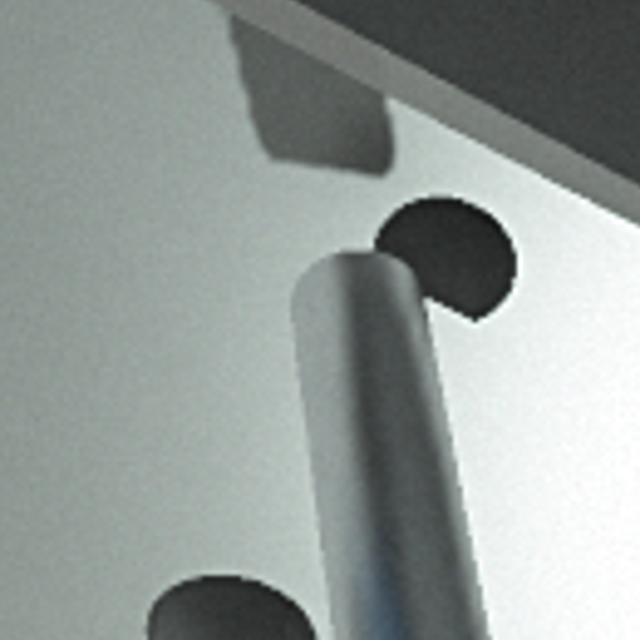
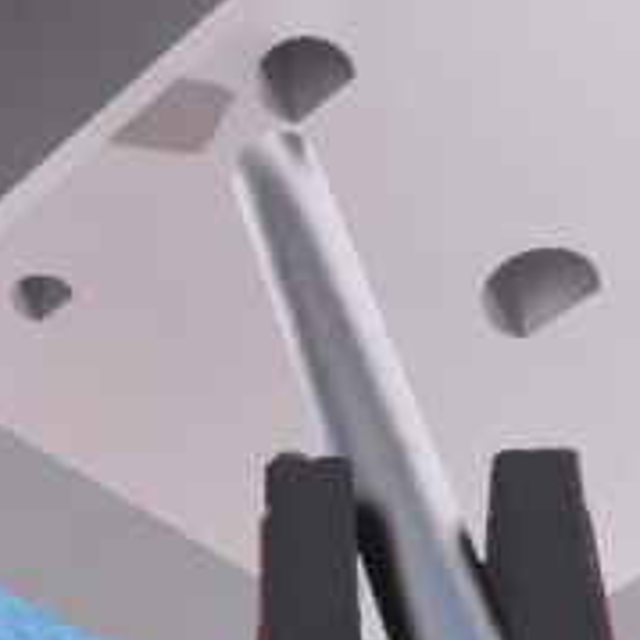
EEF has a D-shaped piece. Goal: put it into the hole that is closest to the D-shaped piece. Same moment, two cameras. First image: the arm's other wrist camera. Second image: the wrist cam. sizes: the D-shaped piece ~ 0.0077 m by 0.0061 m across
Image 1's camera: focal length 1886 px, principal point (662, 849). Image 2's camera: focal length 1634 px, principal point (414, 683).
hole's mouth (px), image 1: (444, 263)
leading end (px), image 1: (358, 306)
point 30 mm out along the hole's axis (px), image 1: (414, 591)
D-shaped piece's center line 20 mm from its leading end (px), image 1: (398, 554)
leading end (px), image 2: (277, 173)
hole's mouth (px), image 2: (305, 81)
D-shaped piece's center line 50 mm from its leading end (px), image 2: (425, 573)
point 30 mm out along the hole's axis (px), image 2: (332, 327)
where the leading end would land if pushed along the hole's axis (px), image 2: (272, 118)
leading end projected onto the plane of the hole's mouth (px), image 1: (368, 237)
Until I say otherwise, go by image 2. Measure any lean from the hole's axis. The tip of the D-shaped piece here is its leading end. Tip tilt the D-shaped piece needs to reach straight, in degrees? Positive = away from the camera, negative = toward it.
-7°
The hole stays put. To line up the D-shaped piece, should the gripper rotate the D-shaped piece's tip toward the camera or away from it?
Rotate the tip 7° toward the camera.
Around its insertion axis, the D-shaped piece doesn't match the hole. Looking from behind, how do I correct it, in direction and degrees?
Clockwise by 28°
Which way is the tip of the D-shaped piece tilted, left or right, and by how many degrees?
Left, 9 degrees
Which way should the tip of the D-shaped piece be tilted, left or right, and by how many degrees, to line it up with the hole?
Right, 9 degrees
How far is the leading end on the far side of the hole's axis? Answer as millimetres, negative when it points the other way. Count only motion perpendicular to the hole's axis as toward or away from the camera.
3.5
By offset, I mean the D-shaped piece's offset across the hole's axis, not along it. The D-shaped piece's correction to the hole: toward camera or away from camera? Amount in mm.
Toward camera, 3.5 mm.
